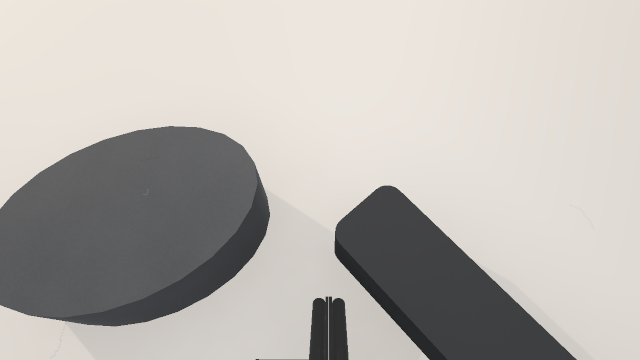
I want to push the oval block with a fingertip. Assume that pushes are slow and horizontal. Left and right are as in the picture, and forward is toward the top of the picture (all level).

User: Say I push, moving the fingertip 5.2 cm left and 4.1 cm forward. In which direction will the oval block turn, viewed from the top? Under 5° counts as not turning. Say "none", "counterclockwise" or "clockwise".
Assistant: counterclockwise

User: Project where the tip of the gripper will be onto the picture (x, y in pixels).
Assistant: (175, 202)

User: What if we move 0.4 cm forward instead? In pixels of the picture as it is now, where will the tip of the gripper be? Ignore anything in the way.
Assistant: (328, 316)
